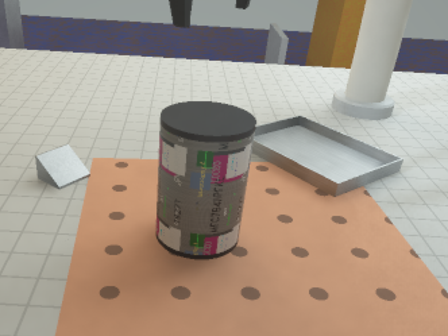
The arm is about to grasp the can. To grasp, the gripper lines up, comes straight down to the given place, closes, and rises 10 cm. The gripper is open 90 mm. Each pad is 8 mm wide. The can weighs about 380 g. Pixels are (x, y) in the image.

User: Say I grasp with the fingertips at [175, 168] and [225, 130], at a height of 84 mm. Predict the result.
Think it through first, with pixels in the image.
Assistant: Way in: clear.
The fingers overlap it by 26 mm from their tips.
Width at the pads: 73 mm
Once gripped, the pads press on it head-on.
Weight: about 380 g
Center of mass: [202, 180], 2 mm horizontally from the middle of where it's gripped
The pads can hold that.
Answer: It's held firmly, and lifts cleanly.
